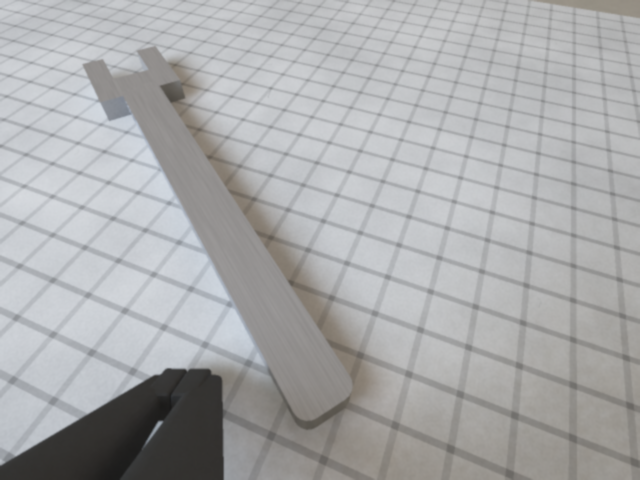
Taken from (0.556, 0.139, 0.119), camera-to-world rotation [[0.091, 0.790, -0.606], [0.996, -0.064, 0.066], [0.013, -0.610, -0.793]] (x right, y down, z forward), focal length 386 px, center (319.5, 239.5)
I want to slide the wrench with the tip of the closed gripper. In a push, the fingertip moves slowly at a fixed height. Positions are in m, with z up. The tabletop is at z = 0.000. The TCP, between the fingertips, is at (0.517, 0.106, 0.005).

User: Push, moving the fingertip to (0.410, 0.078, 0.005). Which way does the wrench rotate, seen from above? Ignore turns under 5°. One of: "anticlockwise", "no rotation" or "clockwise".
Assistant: no rotation
